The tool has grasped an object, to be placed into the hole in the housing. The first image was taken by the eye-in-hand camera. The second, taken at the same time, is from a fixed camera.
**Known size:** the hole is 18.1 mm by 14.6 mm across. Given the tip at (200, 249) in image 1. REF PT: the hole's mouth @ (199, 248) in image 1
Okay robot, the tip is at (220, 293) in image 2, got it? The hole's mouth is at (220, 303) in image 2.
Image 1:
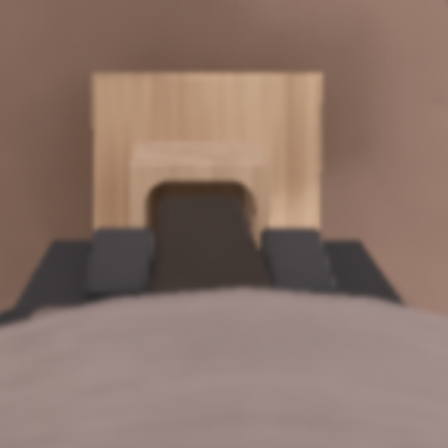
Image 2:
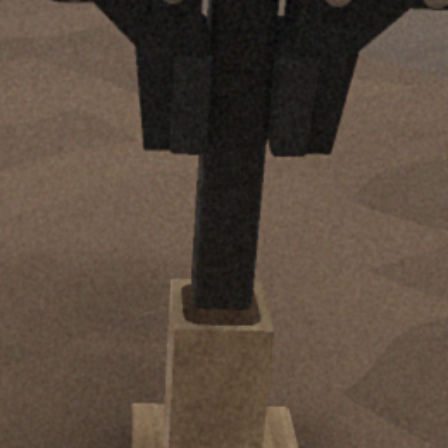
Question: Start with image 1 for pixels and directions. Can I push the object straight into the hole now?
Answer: Yes. It's lined up and straight, so guide it straight in.
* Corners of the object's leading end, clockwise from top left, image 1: (161, 198), (239, 198), (238, 300), (161, 300)
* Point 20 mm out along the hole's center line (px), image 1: (202, 277)
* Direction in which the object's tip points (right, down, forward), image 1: [0.00, -0.21, 0.98]
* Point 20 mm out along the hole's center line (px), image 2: (227, 206)
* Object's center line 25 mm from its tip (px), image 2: (229, 169)
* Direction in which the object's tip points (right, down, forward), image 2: [-0.02, 0.89, 0.45]
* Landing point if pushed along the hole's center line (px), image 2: (219, 303)
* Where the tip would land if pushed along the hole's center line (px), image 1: (199, 247)

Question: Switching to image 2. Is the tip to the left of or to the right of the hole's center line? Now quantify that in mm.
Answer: 0.0 mm
